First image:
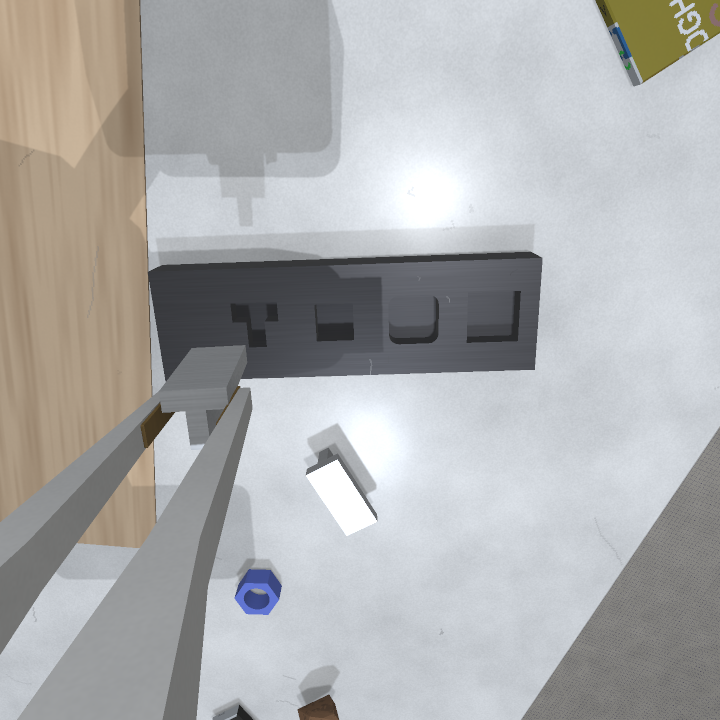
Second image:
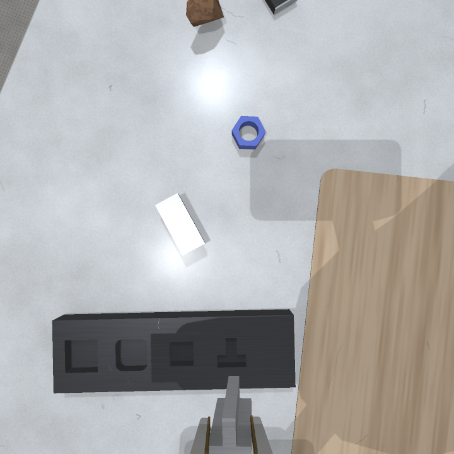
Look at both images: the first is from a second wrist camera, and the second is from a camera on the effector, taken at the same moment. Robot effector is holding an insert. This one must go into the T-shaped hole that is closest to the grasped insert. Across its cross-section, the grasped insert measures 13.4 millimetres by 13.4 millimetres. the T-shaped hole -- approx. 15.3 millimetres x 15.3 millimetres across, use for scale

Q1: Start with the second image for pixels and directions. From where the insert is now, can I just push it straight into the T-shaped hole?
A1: No. Tilt the insert's back end 4° right, pivoting on its leading end. Then guide it straight in.
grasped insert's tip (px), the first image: (221, 371)
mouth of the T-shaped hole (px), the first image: (255, 325)
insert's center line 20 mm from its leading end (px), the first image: (206, 401)
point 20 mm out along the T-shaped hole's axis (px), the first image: (243, 343)
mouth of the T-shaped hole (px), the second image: (231, 352)
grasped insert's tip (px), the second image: (234, 392)
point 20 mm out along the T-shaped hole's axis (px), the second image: (232, 367)
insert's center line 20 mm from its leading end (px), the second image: (231, 421)
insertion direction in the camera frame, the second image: [0.00, 0.01, 1.00]
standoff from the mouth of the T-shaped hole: 0.0449 m
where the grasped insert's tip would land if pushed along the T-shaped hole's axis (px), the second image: (232, 353)
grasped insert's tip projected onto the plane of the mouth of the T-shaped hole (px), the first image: (254, 324)

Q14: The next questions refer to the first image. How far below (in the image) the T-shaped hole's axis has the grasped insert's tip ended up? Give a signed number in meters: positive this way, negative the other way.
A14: -0.0002
